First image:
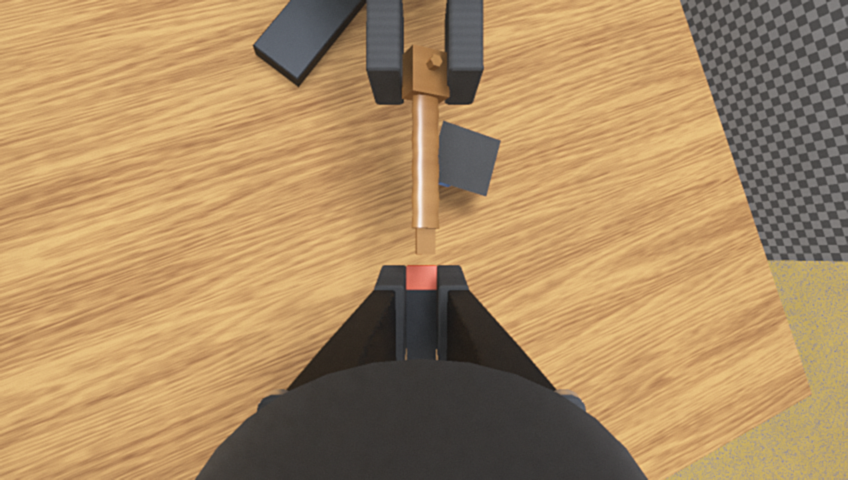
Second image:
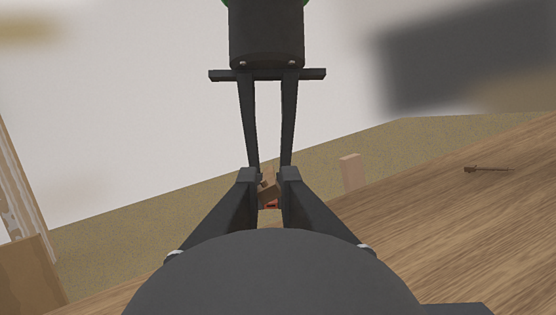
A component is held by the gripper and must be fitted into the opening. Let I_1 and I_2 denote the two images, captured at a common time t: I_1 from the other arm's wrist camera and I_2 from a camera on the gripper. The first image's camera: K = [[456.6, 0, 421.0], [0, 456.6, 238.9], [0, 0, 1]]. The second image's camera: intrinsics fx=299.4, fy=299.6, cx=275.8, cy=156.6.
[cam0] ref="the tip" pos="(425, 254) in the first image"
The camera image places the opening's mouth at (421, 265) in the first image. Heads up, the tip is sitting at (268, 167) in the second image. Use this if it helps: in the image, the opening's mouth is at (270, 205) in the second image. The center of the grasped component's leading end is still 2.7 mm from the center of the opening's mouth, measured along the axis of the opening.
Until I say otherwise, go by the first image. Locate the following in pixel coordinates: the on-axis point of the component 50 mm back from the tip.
(425, 78)
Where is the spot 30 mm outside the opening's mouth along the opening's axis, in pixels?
(421, 178)
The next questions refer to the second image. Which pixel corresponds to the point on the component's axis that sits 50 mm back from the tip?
(268, 190)
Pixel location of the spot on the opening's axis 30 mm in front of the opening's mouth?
(271, 223)
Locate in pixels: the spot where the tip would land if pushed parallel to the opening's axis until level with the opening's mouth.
(268, 166)
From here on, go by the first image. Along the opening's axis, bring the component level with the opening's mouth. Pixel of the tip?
(425, 264)
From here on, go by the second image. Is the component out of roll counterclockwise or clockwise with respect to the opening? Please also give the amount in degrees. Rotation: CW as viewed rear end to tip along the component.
Can't tell exactly from this view: probably between 0° and 31° counterclockwise. A closer look or another angle would help.
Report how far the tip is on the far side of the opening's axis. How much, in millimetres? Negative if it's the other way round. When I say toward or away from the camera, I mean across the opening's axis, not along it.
-29.7
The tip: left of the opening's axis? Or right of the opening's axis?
Left
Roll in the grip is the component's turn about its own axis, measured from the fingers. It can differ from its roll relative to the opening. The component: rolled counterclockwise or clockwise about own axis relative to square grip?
Counterclockwise
